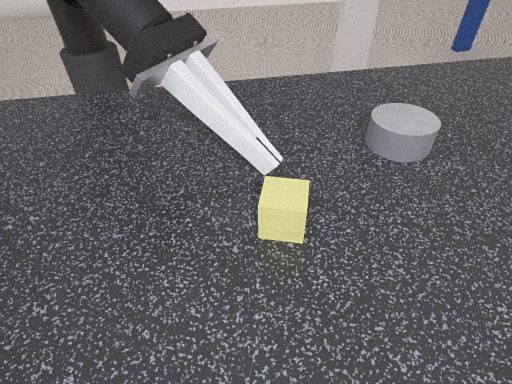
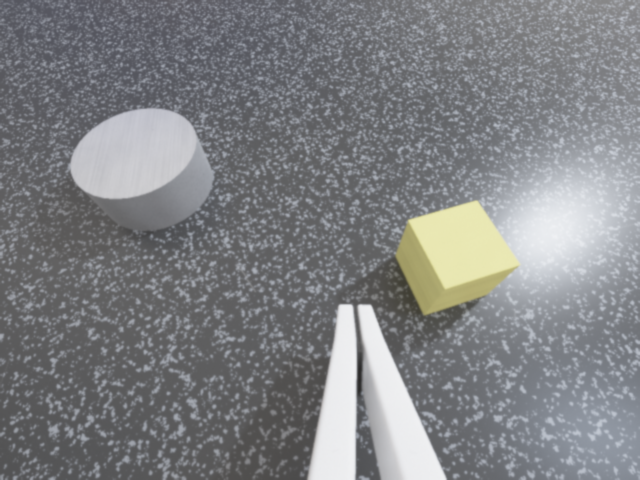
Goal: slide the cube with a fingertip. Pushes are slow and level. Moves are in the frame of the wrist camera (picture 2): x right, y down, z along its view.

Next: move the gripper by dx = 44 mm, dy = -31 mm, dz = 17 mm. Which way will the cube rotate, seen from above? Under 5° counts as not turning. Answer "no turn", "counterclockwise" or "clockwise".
clockwise
